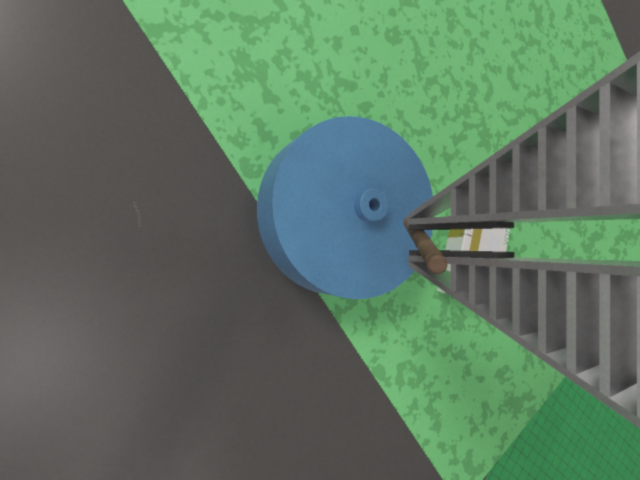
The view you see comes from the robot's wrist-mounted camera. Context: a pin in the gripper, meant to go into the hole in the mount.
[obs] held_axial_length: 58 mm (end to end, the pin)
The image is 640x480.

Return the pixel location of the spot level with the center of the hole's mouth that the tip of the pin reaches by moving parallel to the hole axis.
[393, 224]
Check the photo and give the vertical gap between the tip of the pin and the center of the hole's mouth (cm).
1.09 cm
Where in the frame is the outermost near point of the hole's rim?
[369, 205]
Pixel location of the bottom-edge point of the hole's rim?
[376, 211]
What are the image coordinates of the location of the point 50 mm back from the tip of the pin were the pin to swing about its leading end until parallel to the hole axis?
[518, 208]
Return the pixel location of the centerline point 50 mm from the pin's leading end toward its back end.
[432, 256]
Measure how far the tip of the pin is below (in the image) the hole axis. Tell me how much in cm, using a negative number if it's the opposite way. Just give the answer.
0.89
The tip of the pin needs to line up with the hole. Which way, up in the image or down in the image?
up
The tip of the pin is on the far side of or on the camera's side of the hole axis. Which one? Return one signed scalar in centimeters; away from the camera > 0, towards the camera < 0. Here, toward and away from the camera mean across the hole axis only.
0.70
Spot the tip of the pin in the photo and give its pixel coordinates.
[409, 222]
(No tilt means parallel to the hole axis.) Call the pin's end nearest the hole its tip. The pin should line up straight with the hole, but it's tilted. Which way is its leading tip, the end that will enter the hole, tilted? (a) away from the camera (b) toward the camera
a
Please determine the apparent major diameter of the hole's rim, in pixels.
13 px
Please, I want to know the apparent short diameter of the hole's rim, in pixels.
11 px
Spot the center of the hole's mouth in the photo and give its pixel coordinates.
[375, 204]
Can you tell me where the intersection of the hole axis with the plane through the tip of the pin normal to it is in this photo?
[390, 201]
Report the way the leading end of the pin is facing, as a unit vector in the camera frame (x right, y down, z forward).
[0.08, -0.22, 0.97]
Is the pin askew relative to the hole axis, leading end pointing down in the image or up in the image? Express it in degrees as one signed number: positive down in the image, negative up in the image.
-10
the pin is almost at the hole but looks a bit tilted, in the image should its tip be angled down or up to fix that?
its tip should be angled down.
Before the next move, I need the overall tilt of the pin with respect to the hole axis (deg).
32°
